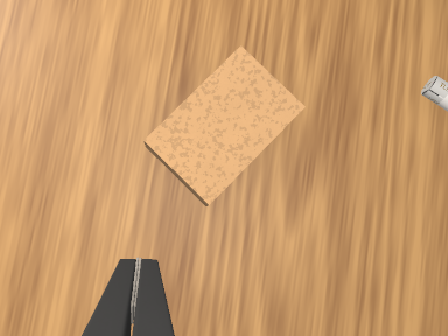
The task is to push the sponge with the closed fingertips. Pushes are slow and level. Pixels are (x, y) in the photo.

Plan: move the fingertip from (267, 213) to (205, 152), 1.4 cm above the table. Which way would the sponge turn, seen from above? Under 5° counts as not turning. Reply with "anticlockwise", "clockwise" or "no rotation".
clockwise
